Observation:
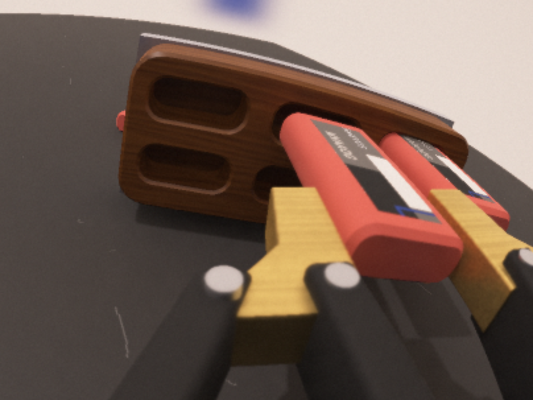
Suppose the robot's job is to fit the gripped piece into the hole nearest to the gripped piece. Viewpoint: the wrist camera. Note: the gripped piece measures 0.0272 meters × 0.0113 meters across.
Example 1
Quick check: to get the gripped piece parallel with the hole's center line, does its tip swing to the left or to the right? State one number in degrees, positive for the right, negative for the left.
0

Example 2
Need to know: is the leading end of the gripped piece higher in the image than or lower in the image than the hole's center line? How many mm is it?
lower, 0.1 mm

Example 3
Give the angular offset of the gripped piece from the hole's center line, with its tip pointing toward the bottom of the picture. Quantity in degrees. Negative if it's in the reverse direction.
0

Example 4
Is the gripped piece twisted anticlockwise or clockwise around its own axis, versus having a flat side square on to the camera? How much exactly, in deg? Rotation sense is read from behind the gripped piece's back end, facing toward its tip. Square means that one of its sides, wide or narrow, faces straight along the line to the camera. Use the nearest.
anticlockwise, 35°

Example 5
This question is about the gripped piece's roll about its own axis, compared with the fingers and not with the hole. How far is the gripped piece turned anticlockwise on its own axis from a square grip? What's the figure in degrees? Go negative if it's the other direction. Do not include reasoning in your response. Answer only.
-11
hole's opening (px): (317,131)
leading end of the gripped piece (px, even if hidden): (323,136)
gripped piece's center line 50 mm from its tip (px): (399,243)
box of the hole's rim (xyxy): [272, 105, 359, 155]
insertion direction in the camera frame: [0.00, -0.54, 0.84]
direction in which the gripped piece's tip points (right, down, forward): [0.00, -0.54, 0.84]
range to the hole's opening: 11.4 cm
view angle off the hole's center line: 28°
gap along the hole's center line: 4.0 mm
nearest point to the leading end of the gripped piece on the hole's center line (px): (321,136)
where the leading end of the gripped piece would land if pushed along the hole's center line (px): (319,131)
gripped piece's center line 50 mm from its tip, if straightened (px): (399,243)
